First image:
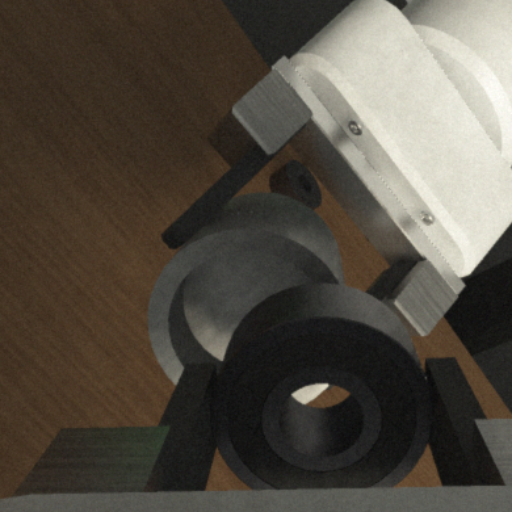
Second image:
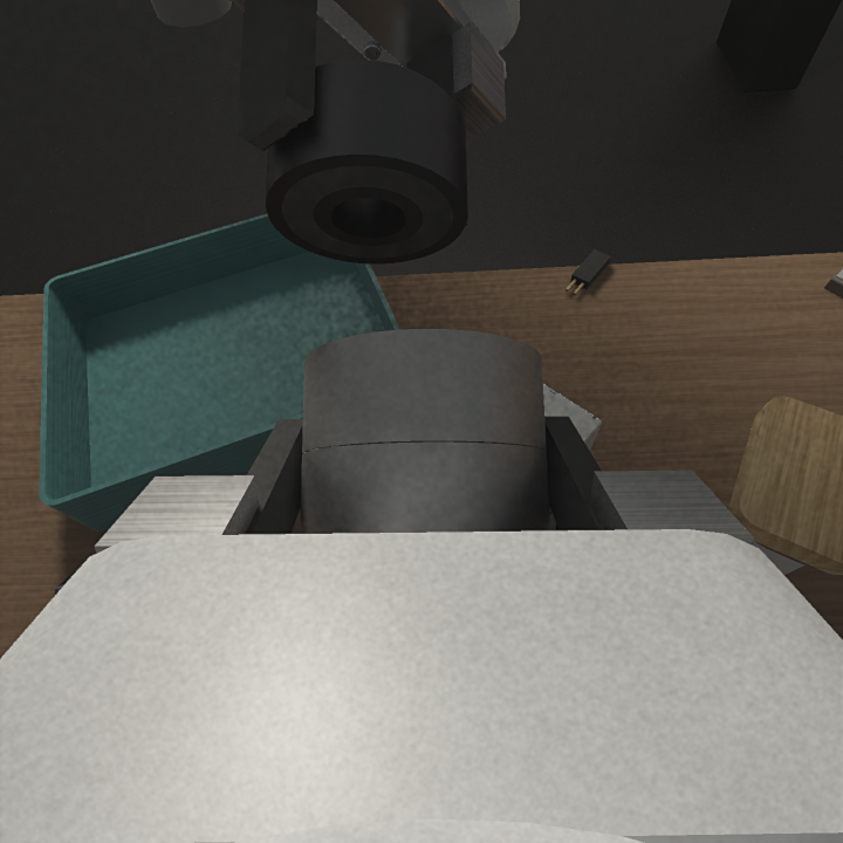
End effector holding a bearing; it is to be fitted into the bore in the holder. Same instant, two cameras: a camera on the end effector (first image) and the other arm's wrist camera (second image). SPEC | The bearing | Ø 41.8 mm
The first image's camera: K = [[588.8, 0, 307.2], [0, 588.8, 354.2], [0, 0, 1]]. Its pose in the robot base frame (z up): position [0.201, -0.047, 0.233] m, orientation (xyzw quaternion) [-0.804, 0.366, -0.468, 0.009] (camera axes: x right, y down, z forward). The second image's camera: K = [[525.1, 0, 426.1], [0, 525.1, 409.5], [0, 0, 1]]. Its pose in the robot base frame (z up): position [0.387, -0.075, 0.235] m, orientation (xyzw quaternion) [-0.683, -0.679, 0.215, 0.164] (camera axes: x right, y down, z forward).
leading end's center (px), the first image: (320, 375)
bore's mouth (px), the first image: (249, 330)
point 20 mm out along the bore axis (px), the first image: (240, 362)
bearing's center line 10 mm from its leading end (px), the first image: (321, 397)
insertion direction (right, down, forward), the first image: [0.01, -0.42, 0.91]
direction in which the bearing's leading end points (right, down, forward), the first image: [0.01, -0.42, 0.91]
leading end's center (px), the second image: (368, 219)
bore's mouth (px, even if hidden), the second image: (423, 367)
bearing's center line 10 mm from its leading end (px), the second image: (369, 176)
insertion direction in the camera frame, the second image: [0.01, 0.98, -0.18]
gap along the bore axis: 28 mm
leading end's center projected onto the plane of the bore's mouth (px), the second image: (367, 349)
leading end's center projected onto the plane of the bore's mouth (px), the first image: (319, 326)
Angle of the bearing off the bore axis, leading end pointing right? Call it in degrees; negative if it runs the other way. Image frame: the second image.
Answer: 0.0
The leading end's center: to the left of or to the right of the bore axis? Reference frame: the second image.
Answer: left
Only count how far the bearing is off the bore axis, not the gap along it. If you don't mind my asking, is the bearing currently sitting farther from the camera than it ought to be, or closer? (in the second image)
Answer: closer
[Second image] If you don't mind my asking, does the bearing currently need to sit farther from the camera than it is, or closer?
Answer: farther
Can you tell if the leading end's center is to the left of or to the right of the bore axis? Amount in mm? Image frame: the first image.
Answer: 18 mm right
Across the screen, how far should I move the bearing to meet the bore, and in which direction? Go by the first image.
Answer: 18 mm to the left
